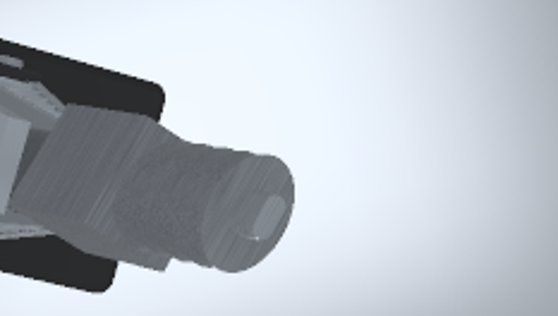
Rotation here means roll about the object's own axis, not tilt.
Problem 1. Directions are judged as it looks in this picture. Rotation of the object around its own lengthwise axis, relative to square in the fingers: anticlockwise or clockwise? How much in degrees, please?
Clockwise, 17°
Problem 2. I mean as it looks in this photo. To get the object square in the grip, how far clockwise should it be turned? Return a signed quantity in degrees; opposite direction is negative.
-17
